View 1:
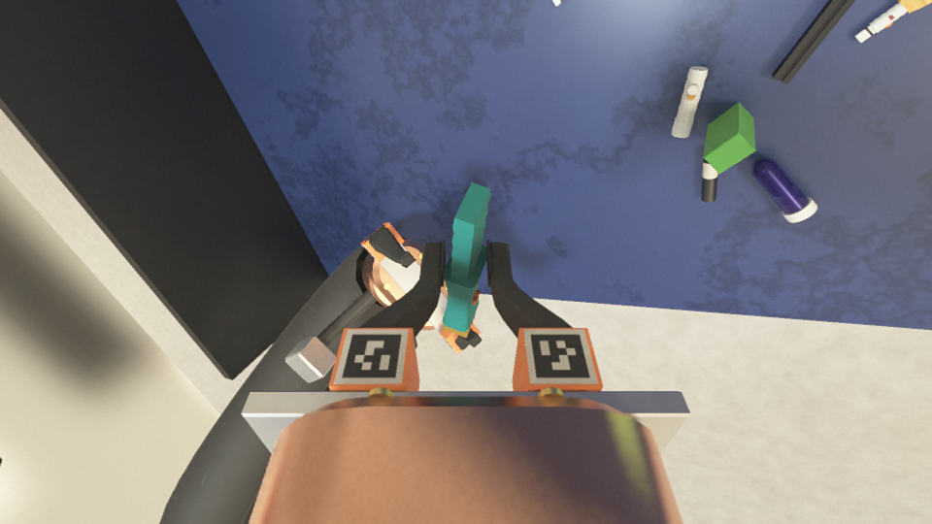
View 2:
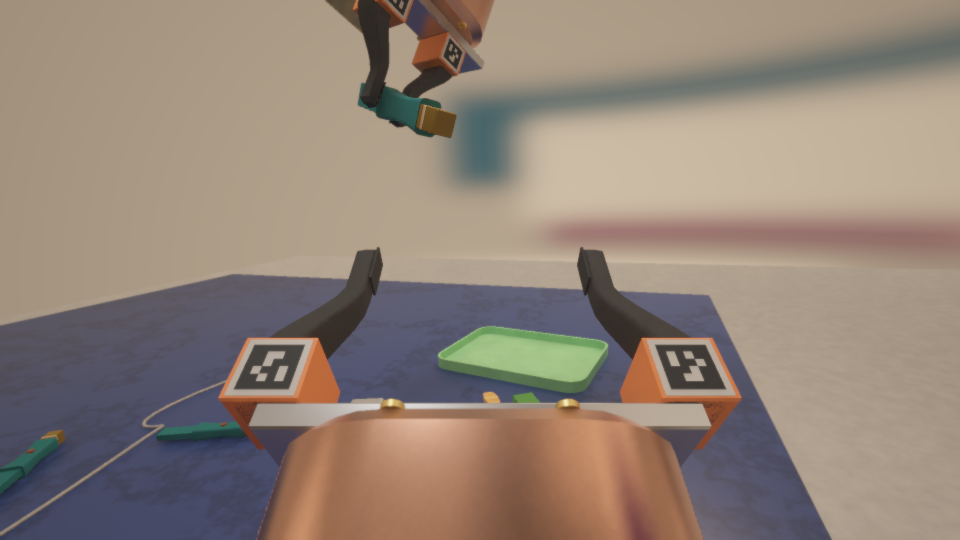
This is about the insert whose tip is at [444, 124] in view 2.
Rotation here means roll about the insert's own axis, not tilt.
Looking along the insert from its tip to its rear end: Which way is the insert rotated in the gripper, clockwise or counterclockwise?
Counterclockwise
